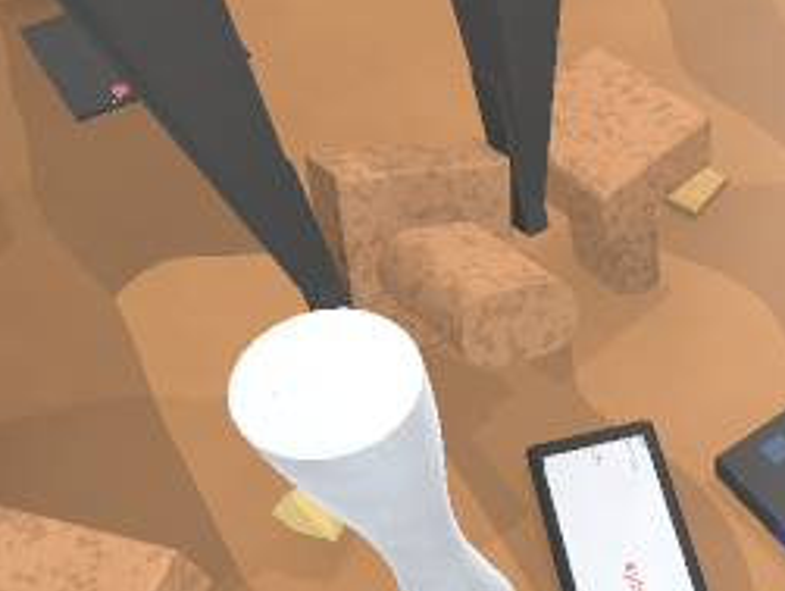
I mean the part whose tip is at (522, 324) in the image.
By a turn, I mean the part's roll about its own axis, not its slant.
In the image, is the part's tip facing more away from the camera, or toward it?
Toward
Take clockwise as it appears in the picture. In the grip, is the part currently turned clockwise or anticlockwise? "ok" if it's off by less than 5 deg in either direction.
Clockwise
